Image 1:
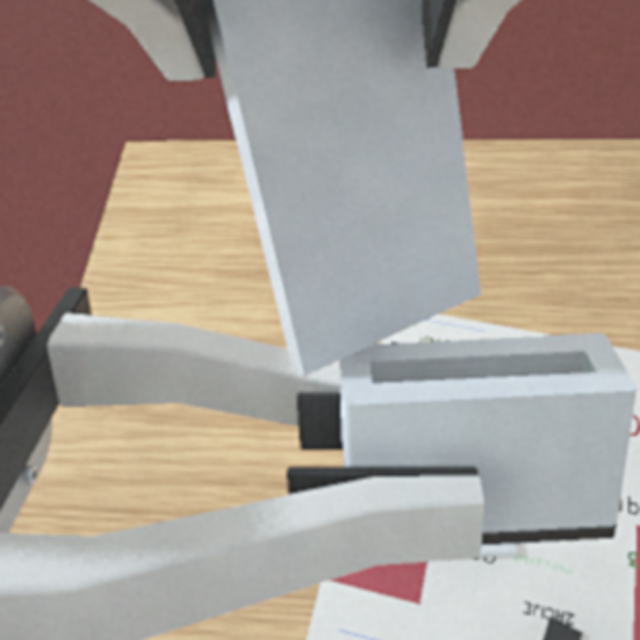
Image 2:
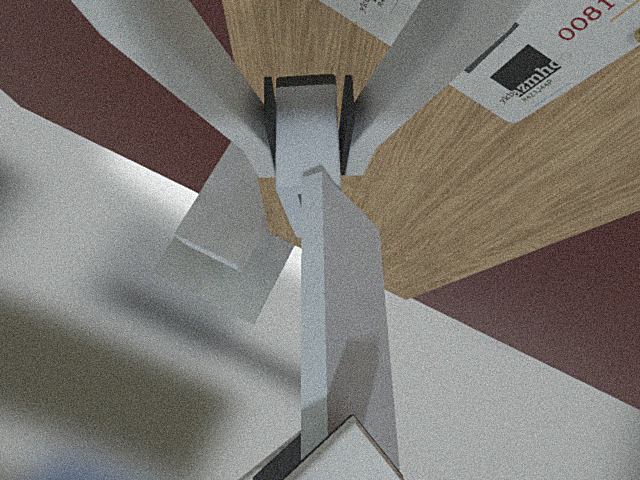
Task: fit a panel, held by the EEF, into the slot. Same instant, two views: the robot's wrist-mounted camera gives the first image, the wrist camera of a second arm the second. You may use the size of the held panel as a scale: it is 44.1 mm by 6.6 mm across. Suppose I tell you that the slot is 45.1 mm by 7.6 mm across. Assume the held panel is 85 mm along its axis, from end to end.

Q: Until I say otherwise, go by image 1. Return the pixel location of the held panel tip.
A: (389, 327)
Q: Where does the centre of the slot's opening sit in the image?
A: (481, 366)
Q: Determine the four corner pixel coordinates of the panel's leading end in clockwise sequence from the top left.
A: (291, 362), (463, 283), (481, 295), (304, 377)
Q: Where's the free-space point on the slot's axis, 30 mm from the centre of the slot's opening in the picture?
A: (487, 235)
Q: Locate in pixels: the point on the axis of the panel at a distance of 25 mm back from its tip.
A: (370, 224)
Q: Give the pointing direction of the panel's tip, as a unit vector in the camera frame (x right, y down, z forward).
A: [0.18, 0.90, 0.41]
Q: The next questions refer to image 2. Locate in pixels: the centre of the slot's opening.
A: (314, 216)
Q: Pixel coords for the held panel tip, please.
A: (345, 206)
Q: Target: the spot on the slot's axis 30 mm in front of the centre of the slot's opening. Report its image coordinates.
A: (316, 296)
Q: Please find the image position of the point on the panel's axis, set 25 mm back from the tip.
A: (349, 280)
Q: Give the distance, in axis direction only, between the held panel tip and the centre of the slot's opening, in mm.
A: 3.1 mm
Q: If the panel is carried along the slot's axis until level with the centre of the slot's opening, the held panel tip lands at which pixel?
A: (344, 197)
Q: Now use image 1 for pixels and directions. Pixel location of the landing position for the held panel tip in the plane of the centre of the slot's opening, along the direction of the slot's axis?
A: (389, 339)
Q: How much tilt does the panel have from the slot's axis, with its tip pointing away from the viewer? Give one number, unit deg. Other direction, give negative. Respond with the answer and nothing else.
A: +1
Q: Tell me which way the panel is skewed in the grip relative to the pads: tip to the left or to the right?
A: Right
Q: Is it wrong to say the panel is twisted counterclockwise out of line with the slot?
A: No
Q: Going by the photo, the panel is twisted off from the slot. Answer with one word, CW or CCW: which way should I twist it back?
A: CW
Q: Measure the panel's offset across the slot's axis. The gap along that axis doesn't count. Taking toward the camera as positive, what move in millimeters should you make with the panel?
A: 8.5 mm
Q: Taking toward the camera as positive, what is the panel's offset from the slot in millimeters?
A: -8.5 mm
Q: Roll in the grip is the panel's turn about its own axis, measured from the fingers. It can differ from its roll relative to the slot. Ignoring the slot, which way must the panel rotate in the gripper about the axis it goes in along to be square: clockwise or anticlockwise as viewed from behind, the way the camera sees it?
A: clockwise
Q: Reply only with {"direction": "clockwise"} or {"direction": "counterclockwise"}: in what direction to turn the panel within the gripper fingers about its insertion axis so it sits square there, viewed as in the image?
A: {"direction": "clockwise"}
